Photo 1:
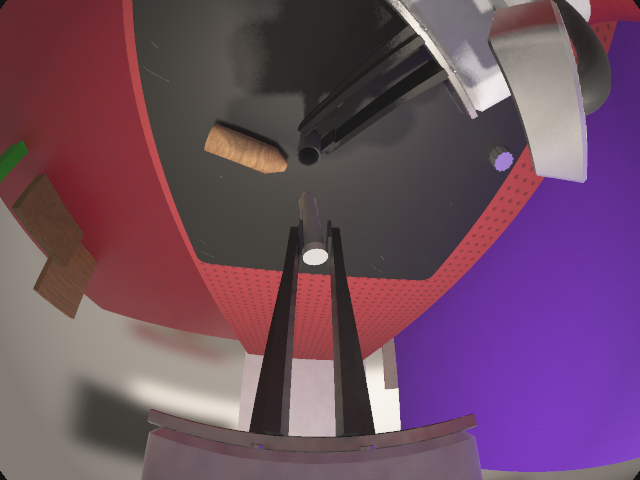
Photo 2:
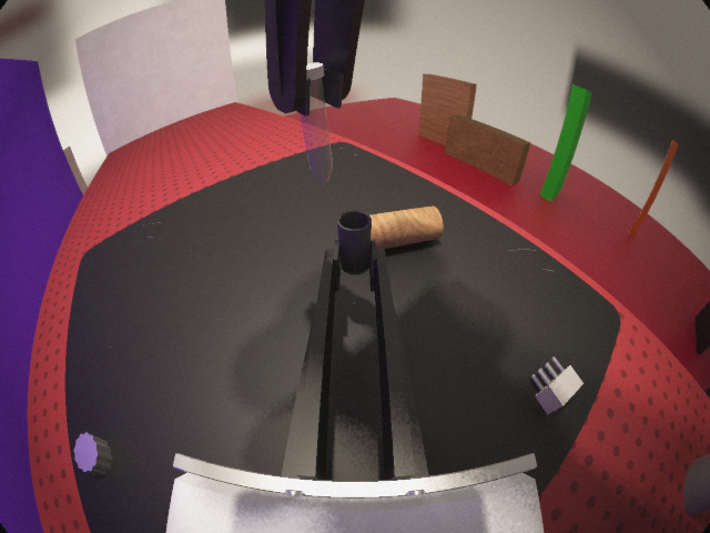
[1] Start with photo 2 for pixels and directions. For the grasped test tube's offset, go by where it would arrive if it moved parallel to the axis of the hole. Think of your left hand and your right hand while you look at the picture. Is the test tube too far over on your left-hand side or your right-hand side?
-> It's too far over on the left-hand side.
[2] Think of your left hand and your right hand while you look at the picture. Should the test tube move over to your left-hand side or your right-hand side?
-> It should move over to the right-hand side.
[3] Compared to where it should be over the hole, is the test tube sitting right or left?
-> left
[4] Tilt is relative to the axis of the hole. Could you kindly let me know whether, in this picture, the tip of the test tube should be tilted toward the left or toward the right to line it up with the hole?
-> The tip should be tilted toward the left.
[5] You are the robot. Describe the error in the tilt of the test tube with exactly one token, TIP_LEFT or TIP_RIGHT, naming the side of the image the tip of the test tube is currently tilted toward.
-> TIP_RIGHT
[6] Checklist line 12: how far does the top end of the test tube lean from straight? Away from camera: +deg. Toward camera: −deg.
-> -9°
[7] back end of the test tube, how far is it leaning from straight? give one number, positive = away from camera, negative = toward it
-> -9°
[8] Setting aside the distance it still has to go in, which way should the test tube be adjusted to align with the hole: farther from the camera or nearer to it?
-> Nearer
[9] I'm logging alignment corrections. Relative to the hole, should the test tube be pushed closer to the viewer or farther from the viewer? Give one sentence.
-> It should be pushed closer to the viewer.
